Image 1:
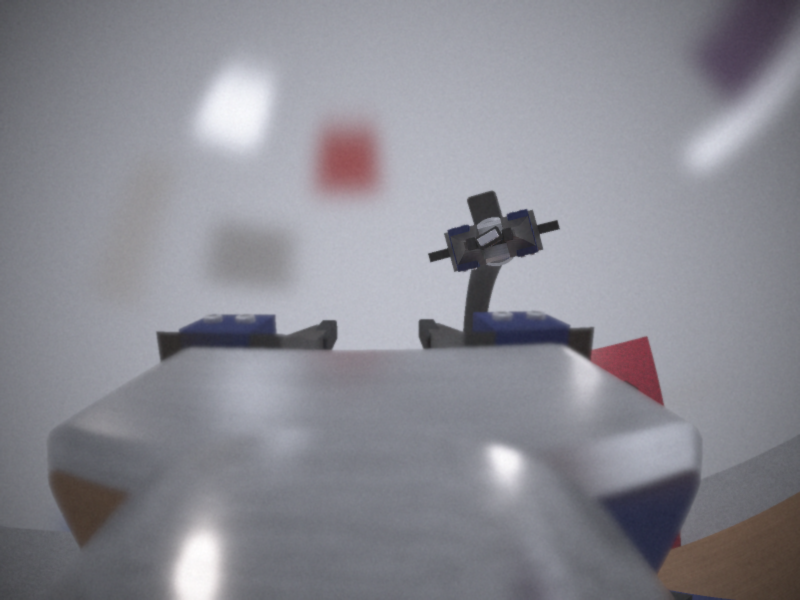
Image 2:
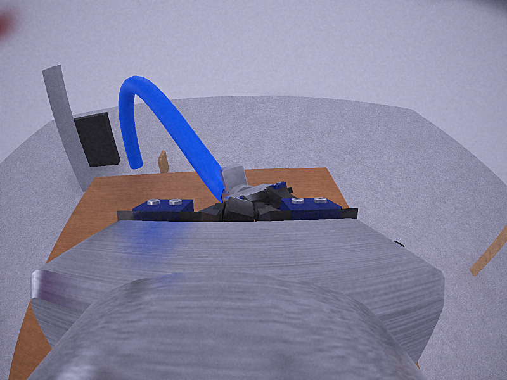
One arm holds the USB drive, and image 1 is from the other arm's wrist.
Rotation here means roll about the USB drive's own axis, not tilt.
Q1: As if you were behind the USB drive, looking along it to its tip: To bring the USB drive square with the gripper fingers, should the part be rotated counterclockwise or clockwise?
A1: Counterclockwise
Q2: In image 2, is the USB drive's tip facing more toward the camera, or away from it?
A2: Away
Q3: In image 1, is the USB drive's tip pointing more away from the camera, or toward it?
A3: Toward
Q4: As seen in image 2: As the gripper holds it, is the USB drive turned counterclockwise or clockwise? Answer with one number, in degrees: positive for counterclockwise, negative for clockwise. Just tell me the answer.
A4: -15
